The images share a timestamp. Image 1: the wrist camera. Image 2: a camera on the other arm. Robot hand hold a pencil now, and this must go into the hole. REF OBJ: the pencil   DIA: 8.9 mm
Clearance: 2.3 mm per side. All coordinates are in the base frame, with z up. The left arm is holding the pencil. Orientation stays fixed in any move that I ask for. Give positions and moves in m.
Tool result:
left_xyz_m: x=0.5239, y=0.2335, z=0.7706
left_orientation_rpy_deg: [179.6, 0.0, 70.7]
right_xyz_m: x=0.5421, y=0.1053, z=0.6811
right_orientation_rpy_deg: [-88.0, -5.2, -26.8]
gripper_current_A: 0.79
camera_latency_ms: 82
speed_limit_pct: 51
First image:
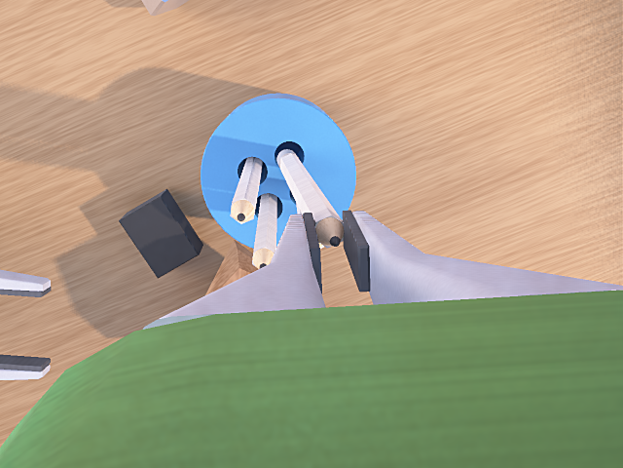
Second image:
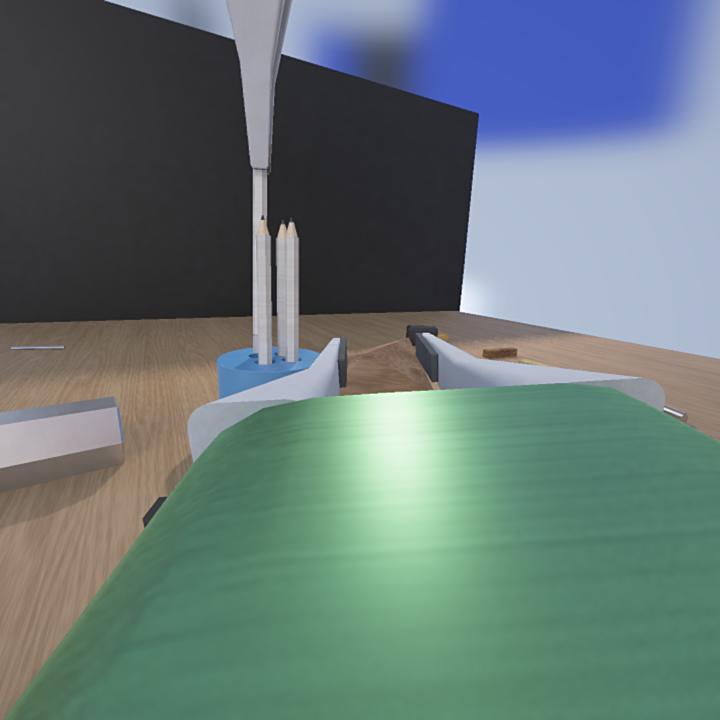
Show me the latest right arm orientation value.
[-88.0, -5.2, -26.8]
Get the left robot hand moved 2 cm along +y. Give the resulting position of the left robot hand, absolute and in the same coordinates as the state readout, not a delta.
x=0.5239, y=0.2535, z=0.7706
